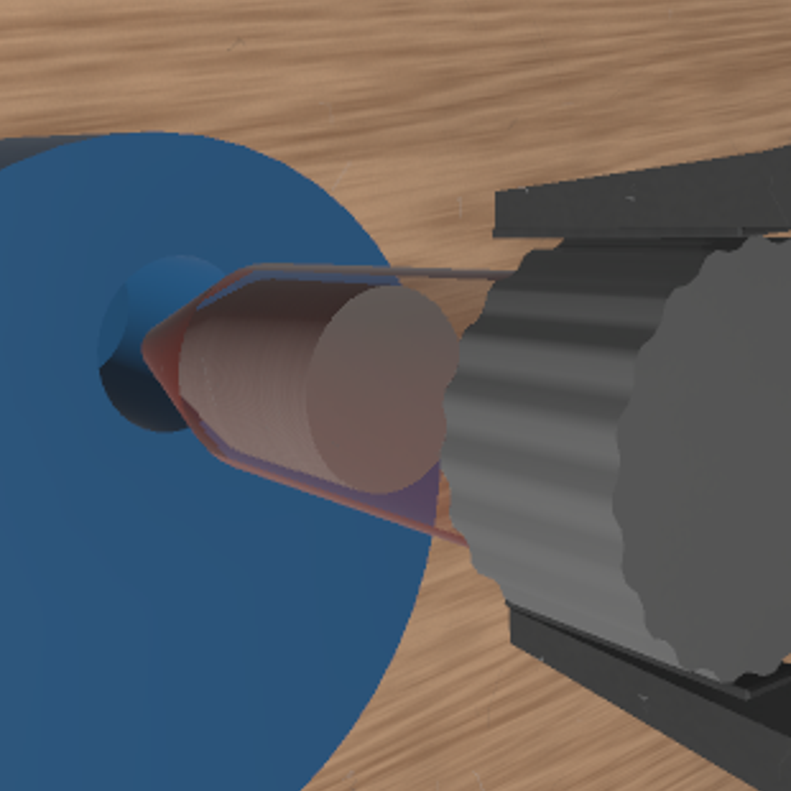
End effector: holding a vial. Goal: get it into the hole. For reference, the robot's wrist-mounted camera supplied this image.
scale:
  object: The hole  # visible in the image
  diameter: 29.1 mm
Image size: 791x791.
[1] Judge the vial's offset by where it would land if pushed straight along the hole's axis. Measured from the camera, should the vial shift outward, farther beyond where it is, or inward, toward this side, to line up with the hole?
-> Outward
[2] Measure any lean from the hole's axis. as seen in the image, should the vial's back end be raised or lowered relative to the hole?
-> it should be lowered.
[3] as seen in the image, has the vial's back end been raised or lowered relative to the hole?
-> it's been raised.
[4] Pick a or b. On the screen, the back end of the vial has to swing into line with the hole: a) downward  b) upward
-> a
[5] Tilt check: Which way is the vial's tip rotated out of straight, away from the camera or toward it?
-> The tip is rotated 2° away from the camera.
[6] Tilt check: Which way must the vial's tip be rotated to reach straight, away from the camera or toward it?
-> The tip must be rotated 2° toward the camera.
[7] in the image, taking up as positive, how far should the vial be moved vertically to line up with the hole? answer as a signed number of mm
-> +1 mm
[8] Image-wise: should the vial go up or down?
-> Up
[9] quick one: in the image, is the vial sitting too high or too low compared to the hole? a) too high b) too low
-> b
